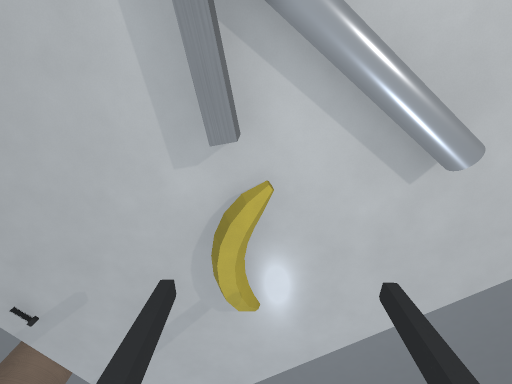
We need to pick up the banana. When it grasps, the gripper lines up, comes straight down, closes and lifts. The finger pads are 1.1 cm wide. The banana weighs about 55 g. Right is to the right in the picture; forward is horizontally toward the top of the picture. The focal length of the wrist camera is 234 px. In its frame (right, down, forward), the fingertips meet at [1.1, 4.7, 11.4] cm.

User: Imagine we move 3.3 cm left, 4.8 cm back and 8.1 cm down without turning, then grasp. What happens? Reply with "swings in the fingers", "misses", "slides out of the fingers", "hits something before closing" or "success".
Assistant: success

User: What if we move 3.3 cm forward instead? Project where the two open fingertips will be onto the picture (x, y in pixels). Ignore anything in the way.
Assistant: [164, 227] and [397, 230]

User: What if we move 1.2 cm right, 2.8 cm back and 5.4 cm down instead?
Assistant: [219, 259] and [354, 261]
